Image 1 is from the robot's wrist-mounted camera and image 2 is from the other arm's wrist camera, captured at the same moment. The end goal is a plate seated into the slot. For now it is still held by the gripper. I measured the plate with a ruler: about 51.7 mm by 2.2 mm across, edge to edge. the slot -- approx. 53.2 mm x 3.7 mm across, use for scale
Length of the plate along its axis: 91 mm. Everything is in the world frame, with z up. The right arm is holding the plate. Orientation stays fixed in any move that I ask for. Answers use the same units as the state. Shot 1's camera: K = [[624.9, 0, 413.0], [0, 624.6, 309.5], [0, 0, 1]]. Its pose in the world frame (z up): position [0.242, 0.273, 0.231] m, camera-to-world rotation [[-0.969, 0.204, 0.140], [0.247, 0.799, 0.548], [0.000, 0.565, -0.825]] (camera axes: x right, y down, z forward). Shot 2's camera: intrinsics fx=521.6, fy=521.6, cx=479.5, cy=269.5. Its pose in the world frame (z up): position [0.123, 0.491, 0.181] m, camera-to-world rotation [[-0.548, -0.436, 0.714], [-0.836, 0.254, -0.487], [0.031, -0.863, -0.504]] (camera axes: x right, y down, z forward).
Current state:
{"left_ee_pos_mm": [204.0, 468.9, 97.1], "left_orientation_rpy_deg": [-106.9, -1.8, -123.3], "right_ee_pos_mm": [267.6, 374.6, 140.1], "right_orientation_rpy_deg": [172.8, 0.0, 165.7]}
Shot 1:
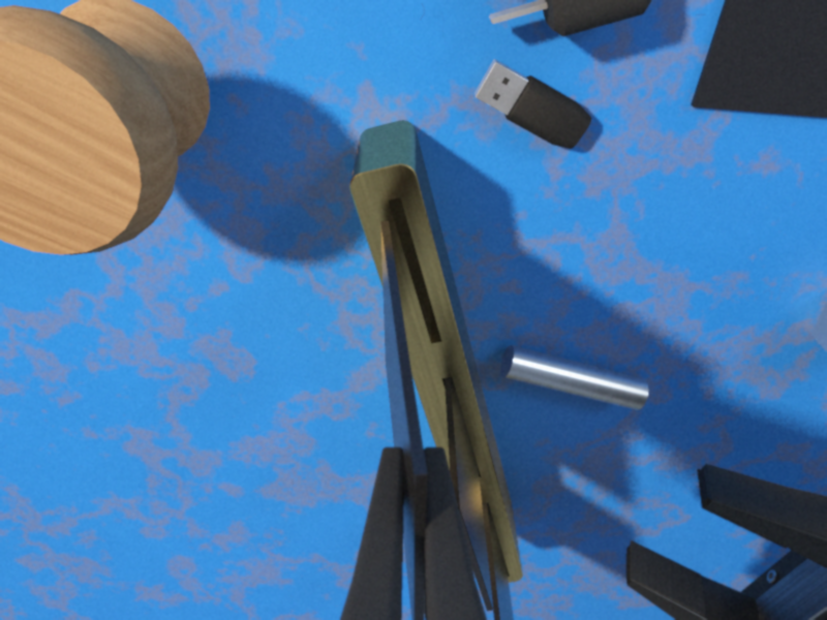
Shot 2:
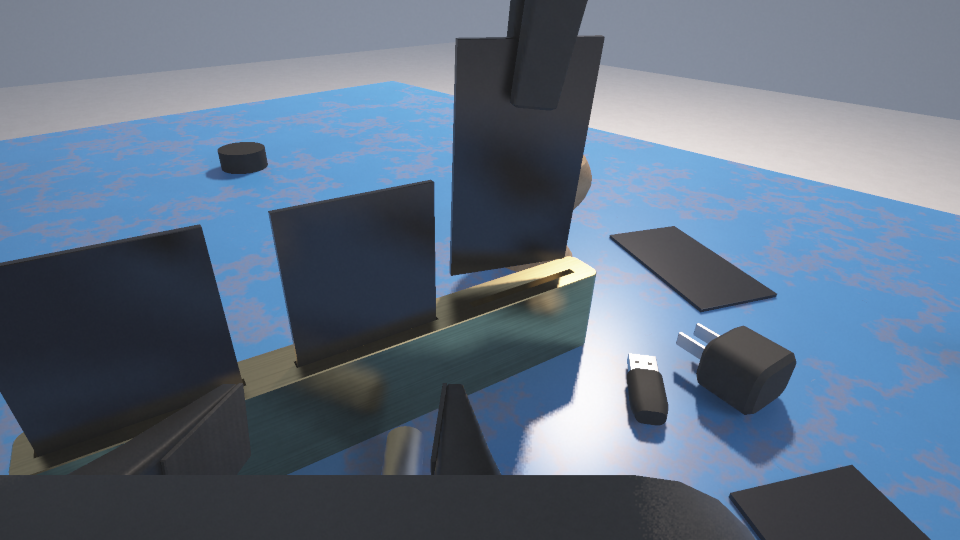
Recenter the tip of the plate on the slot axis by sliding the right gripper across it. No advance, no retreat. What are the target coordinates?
[257.7, 373.0, 140.1]
